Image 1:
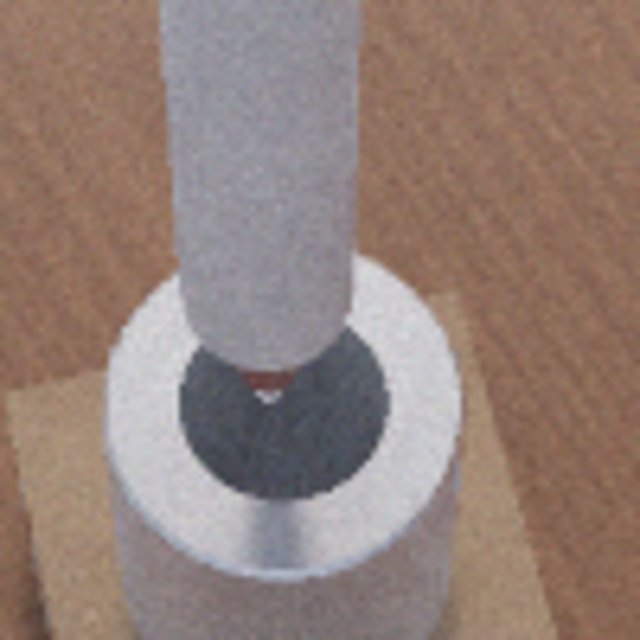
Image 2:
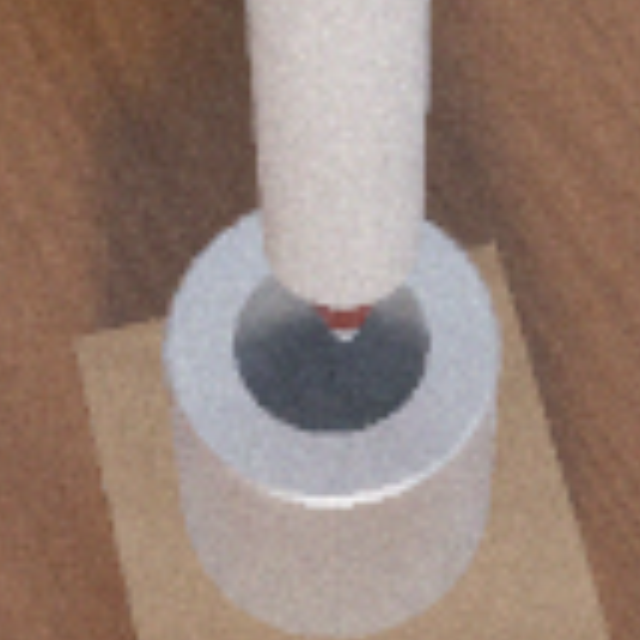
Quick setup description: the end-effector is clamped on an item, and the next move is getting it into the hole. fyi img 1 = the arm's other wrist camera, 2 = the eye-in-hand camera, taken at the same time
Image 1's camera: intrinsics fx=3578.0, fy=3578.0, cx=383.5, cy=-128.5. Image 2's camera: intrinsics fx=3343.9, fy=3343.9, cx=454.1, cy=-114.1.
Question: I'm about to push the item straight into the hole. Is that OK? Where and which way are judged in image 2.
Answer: Yes. It's lined up and straight, so push it straight in.
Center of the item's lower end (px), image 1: (269, 396)
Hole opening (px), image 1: (284, 402)
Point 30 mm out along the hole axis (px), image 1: (281, 176)
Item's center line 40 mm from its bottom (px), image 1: (262, 77)
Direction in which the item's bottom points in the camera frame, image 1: [-0.02, 0.52, 0.85]
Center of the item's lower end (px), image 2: (344, 334)
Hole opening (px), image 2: (331, 342)
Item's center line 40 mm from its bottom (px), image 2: (338, 31)
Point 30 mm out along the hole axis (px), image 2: (325, 127)
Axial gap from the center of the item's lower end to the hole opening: 1.1 mm
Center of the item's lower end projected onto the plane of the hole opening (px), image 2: (344, 341)
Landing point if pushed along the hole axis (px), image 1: (269, 403)
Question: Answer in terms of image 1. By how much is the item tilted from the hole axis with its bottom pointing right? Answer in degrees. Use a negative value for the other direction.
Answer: 0
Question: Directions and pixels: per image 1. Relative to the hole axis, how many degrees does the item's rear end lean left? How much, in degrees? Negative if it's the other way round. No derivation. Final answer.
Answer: 0
